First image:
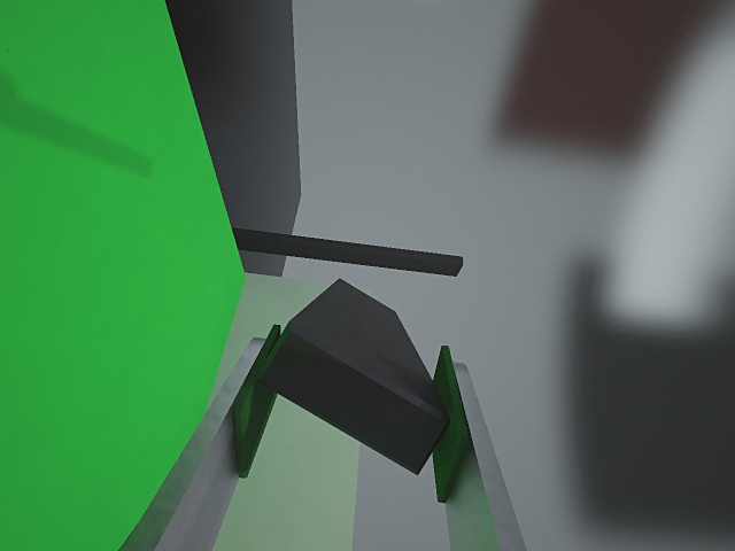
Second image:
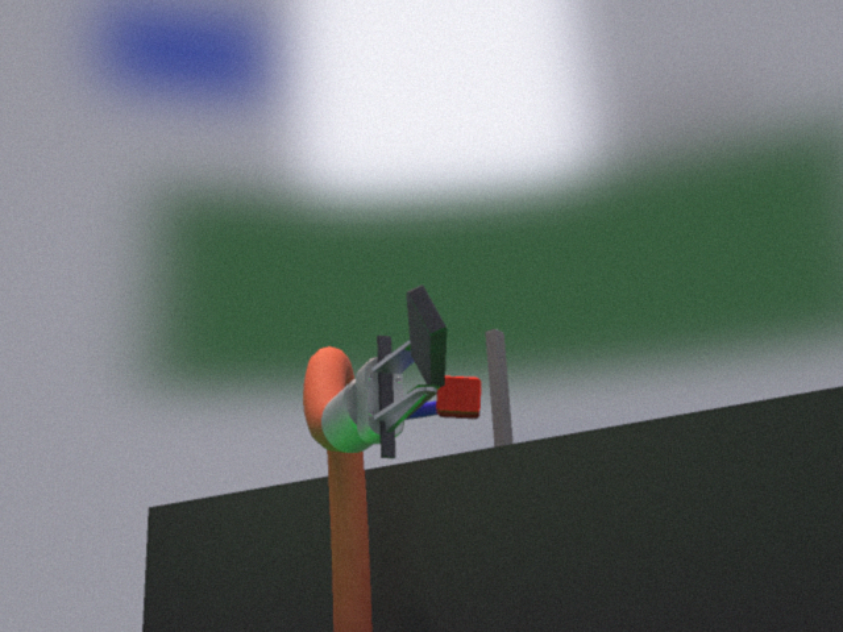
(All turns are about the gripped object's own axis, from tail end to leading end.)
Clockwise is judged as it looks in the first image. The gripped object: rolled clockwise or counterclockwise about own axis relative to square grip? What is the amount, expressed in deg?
24° clockwise

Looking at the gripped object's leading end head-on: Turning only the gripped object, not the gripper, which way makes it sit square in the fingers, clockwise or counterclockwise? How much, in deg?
24° clockwise

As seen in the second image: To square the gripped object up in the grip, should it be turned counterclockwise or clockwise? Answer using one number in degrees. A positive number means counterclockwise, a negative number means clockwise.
-24
